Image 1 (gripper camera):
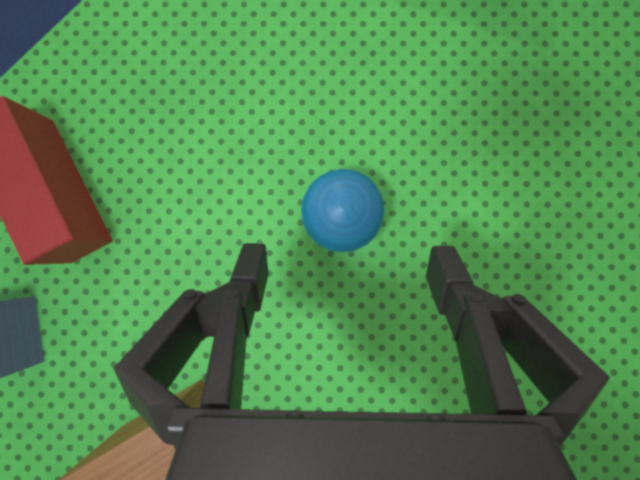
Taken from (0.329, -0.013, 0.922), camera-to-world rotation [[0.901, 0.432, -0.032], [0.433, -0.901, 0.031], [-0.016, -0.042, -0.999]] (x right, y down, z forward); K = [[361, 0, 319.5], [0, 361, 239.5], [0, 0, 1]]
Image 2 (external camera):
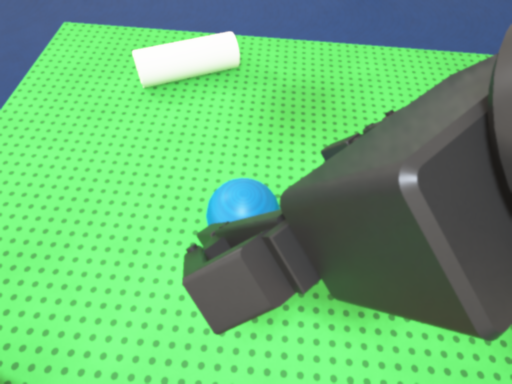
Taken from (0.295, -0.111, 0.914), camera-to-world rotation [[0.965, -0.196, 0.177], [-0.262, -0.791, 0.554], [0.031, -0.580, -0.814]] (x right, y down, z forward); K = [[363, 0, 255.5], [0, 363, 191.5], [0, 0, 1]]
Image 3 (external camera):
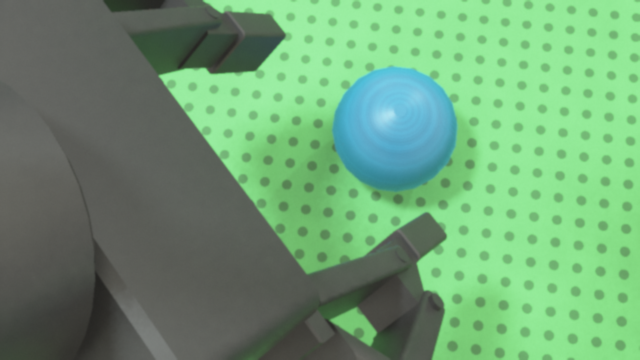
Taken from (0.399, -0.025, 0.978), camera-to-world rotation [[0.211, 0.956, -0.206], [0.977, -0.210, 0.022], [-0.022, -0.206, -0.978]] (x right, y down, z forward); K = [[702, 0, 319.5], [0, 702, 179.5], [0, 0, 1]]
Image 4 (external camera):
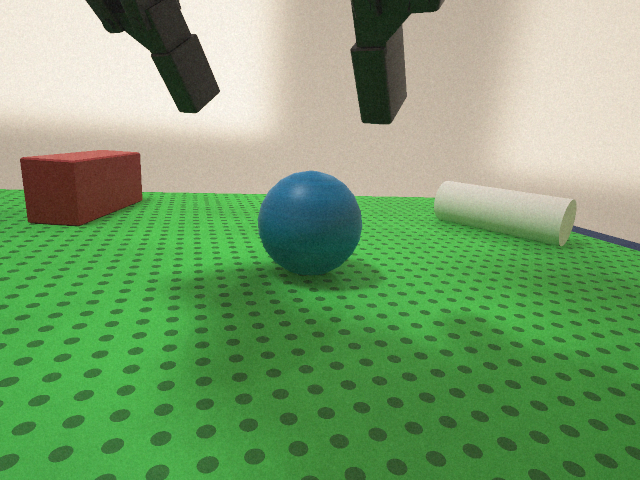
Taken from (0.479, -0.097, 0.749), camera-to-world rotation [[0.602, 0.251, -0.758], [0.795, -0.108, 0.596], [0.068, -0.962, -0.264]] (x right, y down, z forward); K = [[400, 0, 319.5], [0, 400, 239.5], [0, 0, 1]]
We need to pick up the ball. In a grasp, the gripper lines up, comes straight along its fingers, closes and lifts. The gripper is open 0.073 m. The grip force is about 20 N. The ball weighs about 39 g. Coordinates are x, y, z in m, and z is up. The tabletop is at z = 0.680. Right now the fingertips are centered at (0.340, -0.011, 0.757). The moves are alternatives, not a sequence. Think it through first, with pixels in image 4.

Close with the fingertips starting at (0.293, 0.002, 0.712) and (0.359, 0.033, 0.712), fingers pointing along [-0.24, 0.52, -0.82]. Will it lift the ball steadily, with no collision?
Open fingertips: (252, 198) and (385, 220)
Their height above the table: 0.032 m
Way in: clear.
The fingers overlap it by 0.021 m from their tips.
Width at the pads: 0.047 m
Once gripped, the pads press on it about 15° from head-on.
Weight: about 39 g
Center of mass: (310, 223)
The pads can hold that.
Answer: Yes

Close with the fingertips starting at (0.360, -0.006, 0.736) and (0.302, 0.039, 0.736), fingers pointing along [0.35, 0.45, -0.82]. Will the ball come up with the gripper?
Open fingertips: (320, 164) and (321, 153)
Their height above the table: 0.056 m
Way in: clear.
Between the pads: nothing. They close 0.002 m short of it.
Answer: No.
